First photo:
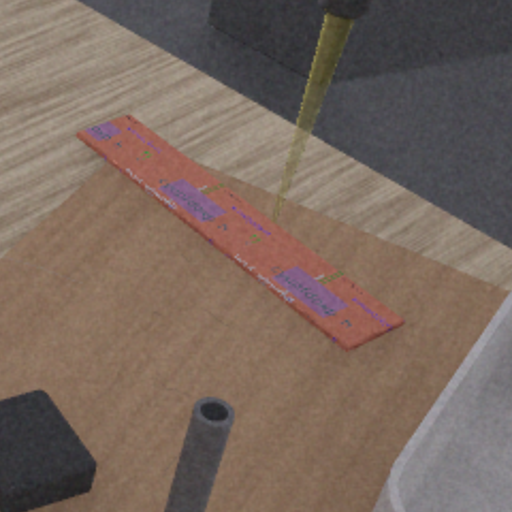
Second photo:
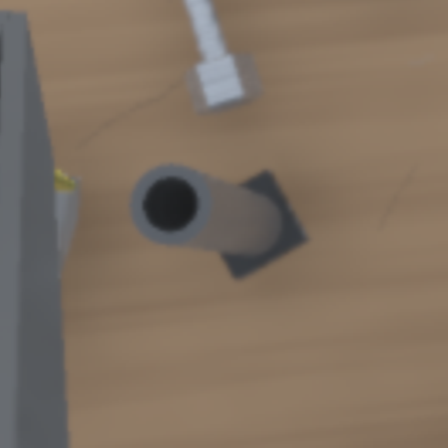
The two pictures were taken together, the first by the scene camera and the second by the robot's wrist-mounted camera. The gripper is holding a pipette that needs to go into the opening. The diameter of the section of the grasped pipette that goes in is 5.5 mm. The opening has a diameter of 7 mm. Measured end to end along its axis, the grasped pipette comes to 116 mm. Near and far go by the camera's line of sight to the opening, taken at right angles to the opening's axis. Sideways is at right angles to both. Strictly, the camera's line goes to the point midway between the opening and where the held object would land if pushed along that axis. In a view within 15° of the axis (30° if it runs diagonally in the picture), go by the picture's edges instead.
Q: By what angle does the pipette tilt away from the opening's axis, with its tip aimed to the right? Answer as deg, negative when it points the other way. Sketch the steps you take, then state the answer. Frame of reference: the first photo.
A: Tip at (273, 222)
30 mm back along its center line: (312, 103)
If it were straight, that would be at (308, 106)
The difference has a component of 3.0 px to the right
At about 5.09 px/mm, that's 3.0 / 5.09 = 0.6 mm
Its tail end leans asin(0.6 / 30) = 1° that way, so its tip points to the left
Answer: -1
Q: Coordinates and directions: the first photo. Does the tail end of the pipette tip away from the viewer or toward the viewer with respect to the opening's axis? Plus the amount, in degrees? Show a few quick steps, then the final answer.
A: Tip at (273, 222)
30 mm back along its center line: (312, 103)
If it were straight, that would be at (308, 106)
The difference has a component of 3.9 px away from the viewer
At about 2.54 px/mm, that's 3.9 / 2.54 = 1.5 mm
Its tail end leans asin(1.5 / 30) = 3° that way, so its tip points toward the viewer
Answer: 3° away
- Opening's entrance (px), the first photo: (214, 411)
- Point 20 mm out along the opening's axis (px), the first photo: (231, 353)
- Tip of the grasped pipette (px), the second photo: (70, 186)
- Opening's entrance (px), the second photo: (170, 204)
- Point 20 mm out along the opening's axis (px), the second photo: (144, 197)
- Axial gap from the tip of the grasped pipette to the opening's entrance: 60.6 mm
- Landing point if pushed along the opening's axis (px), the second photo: (167, 209)
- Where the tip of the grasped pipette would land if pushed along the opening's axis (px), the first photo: (215, 413)
